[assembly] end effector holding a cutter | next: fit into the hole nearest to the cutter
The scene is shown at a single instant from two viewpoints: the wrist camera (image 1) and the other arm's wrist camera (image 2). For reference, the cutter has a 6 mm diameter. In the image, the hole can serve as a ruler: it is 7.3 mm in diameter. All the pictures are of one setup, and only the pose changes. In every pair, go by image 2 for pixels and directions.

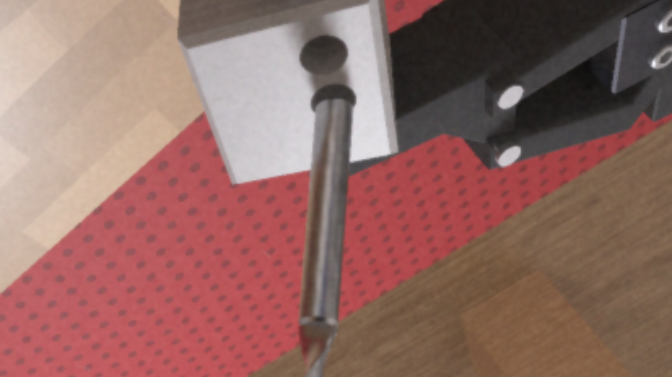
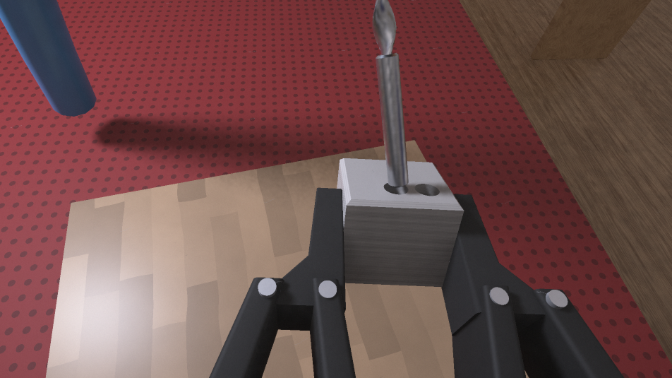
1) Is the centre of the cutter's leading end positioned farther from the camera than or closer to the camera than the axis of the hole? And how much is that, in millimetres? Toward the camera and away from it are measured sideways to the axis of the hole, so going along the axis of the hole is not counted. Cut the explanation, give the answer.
Closer, 0.1 mm
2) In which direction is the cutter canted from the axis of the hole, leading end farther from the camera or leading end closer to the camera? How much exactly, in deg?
Closer, 4 deg
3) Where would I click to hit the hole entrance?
(396, 188)
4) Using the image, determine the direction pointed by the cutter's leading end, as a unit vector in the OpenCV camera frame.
[0.16, 0.93, 0.34]
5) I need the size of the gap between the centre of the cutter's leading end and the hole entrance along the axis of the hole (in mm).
1.5 mm

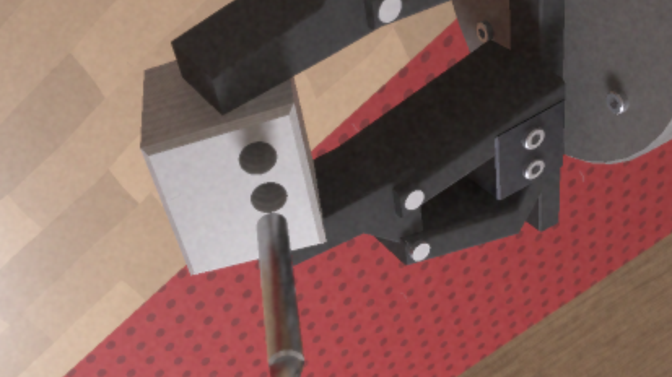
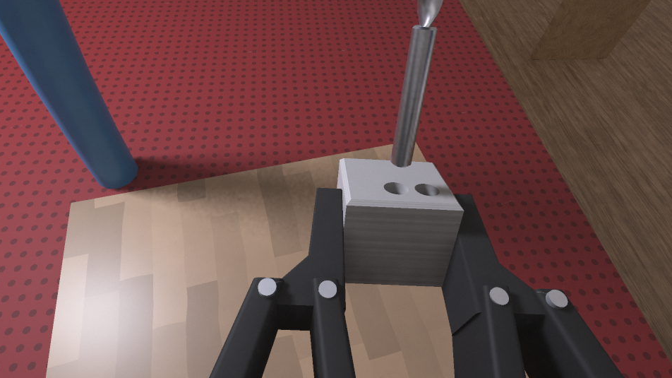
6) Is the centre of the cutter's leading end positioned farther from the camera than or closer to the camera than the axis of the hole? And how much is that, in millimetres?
0.0 mm
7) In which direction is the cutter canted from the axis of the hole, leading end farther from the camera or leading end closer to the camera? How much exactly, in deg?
0 deg
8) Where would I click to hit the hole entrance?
(396, 188)
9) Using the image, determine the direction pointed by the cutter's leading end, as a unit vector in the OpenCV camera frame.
[-0.05, 0.88, 0.46]
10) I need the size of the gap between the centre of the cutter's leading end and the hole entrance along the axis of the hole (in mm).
8.2 mm
